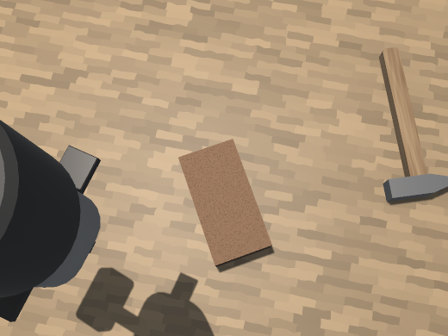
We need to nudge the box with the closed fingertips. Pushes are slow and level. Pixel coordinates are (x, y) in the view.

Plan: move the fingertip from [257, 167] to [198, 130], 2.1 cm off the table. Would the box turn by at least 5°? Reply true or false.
true
